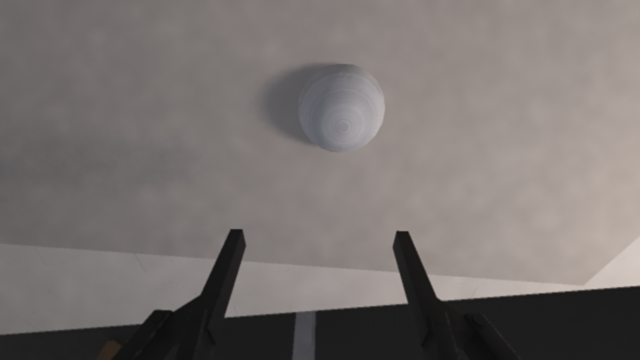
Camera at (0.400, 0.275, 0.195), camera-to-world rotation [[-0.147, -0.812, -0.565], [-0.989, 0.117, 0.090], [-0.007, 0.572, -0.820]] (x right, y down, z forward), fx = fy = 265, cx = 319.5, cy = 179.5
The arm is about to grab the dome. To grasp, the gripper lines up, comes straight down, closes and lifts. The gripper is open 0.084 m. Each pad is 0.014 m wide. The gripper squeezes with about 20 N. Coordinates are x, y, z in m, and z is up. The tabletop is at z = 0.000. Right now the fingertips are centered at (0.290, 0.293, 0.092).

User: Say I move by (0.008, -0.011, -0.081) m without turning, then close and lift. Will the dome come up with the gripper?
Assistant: No.

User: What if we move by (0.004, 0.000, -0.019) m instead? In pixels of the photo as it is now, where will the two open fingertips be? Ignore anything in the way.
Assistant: (249, 209) and (387, 211)

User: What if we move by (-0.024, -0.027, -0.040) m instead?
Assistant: (304, 215) and (419, 217)

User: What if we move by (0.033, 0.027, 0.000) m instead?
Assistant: (173, 197) and (341, 199)

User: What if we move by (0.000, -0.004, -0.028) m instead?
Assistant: (261, 204) and (391, 205)
